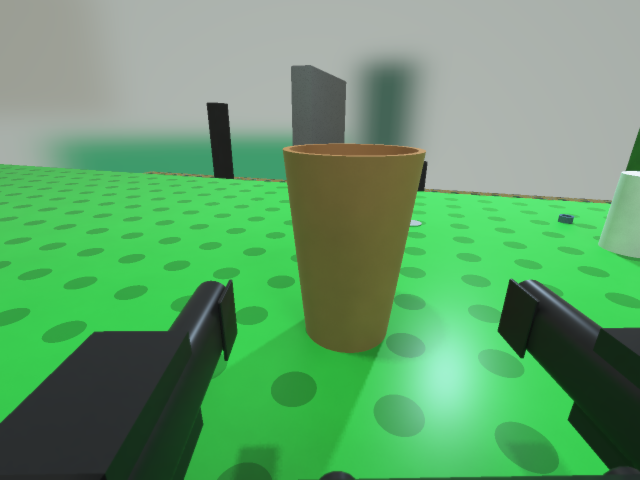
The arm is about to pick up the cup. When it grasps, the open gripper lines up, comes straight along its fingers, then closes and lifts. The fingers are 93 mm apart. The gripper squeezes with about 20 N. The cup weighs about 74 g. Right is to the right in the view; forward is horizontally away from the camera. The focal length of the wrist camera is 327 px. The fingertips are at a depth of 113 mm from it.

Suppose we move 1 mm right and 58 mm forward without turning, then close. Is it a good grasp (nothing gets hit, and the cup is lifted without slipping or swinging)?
No
